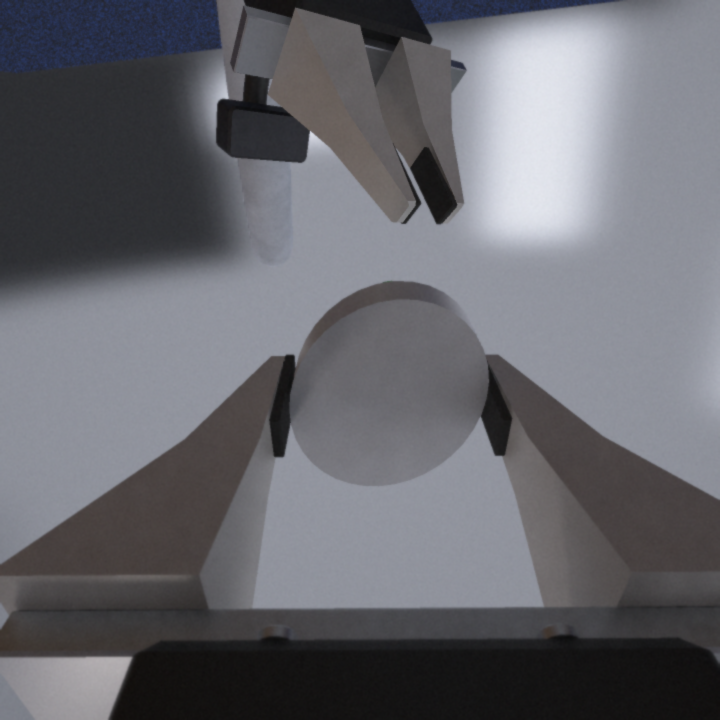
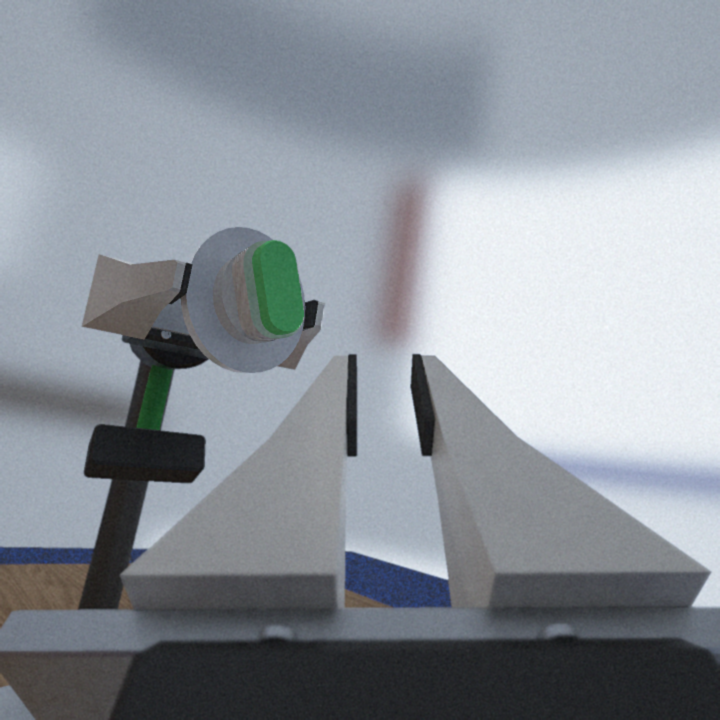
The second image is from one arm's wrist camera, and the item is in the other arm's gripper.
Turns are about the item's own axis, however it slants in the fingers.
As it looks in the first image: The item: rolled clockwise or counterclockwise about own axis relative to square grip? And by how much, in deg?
Clockwise, 20°

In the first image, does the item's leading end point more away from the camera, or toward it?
Away
